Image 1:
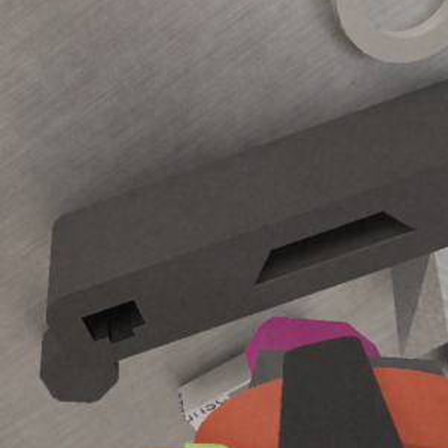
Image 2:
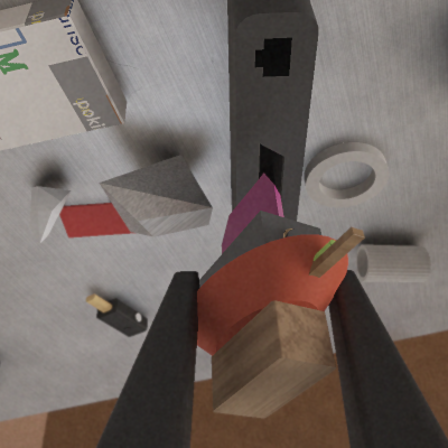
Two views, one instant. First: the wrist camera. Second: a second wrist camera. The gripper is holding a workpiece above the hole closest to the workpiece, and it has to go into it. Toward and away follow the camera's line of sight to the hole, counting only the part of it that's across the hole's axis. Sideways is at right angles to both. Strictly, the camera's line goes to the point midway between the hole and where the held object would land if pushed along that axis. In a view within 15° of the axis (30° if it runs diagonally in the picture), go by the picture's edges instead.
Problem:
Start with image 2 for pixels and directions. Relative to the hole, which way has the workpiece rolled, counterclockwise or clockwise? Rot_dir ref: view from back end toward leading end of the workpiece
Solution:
clockwise
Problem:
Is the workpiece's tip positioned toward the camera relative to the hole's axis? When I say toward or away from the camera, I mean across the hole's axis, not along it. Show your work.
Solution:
Image 2: leading end at [249, 196], hole at [269, 184]
Image 1: leading end at [308, 324], hole at [330, 245]
Let g be the gap along the axis, d the offset away from image 2's camera, and s the offset to the right in image 2
s ≈ -6.7 mm
In image 2 it looks 2.5 mm out along the axis: 0.76 g + 0.65 d + 0.02 s = 2.5
In image 1 it looks -11.9 mm across the axis (right is positive): 1.0 d + 0.08 s = -11.9
Solving: g = 13.2 mm, d = -11.4 mm
Answer: yes
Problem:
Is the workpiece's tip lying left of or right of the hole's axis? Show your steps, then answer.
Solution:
Leading end at [249, 196], hole at [269, 184]
Gap along the axis ≈ 13.4 mm
Pushed straight in, it lands at [246, 163]
Its miss has a component of 20.9 px left
Scale that way ≈ 3.11 px/mm
Offset = 20.9 / 3.11 = 6.7 mm
Answer: left
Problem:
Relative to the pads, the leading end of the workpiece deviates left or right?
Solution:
left
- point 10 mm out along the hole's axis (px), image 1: [344, 270]
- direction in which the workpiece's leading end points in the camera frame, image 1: [-0.17, -0.56, 0.81]
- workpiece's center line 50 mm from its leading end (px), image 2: [268, 360]
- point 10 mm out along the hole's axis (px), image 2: [273, 208]
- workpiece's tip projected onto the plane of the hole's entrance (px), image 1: [293, 289]
